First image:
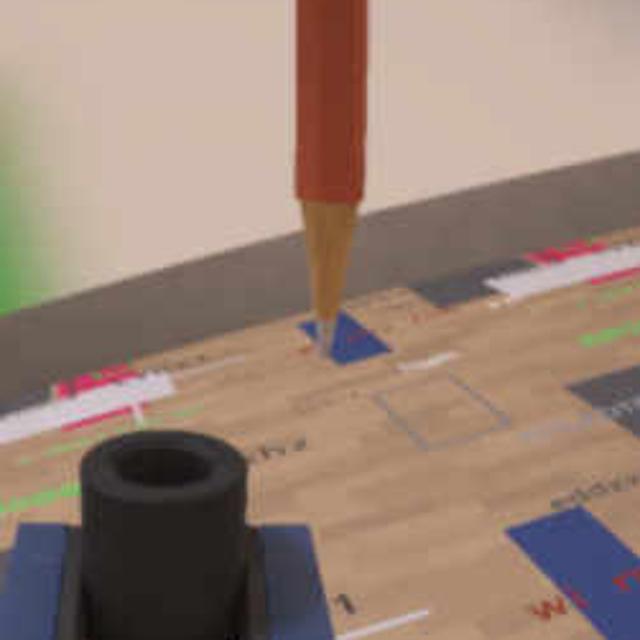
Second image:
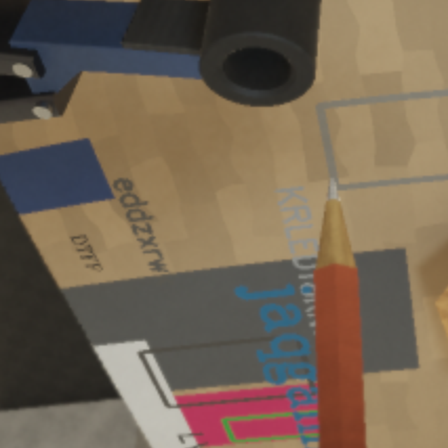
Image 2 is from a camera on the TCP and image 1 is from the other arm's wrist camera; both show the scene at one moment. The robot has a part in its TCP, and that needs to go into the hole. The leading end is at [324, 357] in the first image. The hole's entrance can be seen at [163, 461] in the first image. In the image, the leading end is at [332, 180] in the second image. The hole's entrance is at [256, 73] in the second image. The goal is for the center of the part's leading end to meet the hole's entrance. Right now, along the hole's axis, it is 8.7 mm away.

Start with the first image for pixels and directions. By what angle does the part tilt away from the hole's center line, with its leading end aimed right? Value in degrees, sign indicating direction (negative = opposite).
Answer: 1
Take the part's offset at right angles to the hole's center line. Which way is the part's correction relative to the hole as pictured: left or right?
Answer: Left
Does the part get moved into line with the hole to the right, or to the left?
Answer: left
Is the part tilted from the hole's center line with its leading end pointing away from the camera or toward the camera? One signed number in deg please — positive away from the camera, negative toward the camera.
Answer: -5
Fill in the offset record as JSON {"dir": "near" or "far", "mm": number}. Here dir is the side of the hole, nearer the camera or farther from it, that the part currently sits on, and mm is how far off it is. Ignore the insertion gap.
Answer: {"dir": "far", "mm": 14.5}
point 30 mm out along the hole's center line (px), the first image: [163, 212]
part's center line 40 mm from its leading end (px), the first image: [332, 39]
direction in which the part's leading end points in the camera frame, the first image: [0.01, 0.92, 0.40]
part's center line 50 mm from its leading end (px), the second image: [342, 436]
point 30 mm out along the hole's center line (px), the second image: [239, 219]
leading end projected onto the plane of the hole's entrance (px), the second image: [334, 142]
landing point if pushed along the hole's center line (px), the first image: [320, 420]
